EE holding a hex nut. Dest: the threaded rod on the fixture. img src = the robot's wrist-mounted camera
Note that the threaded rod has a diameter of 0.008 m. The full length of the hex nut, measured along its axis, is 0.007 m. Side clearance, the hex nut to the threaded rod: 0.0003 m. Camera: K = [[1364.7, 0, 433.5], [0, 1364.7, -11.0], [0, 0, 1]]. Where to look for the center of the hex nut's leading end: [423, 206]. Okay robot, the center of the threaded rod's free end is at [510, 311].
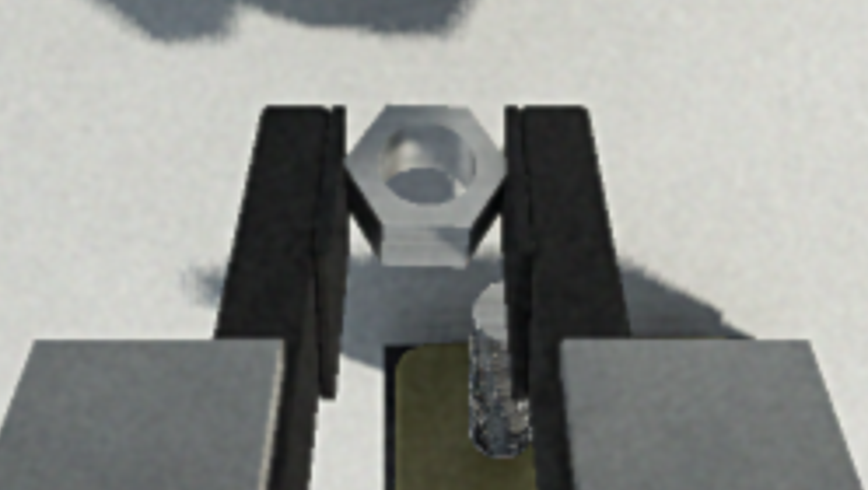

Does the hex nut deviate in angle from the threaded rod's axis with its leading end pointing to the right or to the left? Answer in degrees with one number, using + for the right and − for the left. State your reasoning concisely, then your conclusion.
Leading end at [423, 206]
10 mm back along its center line: [428, 141]
If it were straight, that would be at [423, 141]
The difference has a component of 5.8 px to the right
At about 11.62 px/mm, that's 5.8 / 11.62 = 0.5 mm
Its rear end leans asin(0.5 / 10) = 3° that way, so its leading end points to the left
=> -3

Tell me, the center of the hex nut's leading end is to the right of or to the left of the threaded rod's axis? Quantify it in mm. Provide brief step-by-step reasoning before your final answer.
Leading end at [423, 206], threaded rod at [510, 311]
Gap along the axis ≈ 23.3 mm
Pushed straight on, it lands at [424, 332]
Its miss has a component of 84.3 px to the left
Scale that way ≈ 9.57 px/mm
Offset = 84.3 / 9.57 = 8.8 mm
=> 8.8 mm left
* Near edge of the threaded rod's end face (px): [509, 344]
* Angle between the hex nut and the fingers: 69°
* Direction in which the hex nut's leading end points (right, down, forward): [-0.05, 0.67, 0.74]
